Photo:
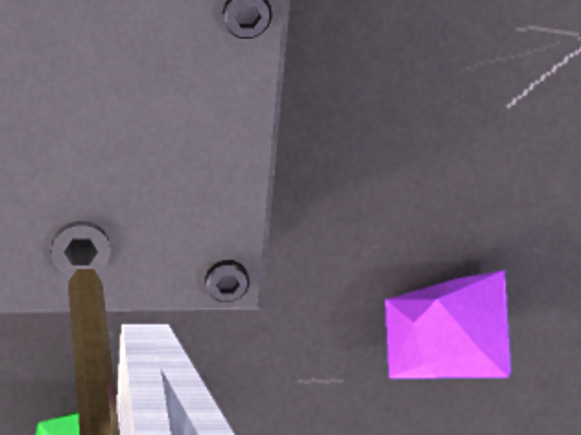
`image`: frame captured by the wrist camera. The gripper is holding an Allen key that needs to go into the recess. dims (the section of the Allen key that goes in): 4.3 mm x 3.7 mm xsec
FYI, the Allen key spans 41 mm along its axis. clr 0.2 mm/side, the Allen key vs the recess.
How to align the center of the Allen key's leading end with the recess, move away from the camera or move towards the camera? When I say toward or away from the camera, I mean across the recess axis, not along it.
away
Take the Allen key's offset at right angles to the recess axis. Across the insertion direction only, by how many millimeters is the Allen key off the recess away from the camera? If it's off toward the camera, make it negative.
-6 mm
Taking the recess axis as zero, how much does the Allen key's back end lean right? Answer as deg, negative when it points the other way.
0
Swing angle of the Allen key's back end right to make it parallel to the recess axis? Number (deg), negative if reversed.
0
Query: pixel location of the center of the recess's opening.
(80, 252)
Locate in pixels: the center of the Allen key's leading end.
(85, 281)
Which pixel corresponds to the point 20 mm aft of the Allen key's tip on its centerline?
(93, 367)
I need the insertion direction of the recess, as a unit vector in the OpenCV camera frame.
[0.00, -0.56, 0.83]
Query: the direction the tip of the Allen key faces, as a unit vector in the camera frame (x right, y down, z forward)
[0.00, -0.56, 0.83]
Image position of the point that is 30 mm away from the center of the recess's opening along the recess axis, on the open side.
(92, 369)
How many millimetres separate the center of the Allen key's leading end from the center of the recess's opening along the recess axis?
19 mm
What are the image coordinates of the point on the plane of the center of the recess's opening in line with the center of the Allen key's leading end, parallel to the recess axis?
(78, 211)
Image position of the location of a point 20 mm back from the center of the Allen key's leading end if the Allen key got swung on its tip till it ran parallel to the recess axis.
(93, 367)
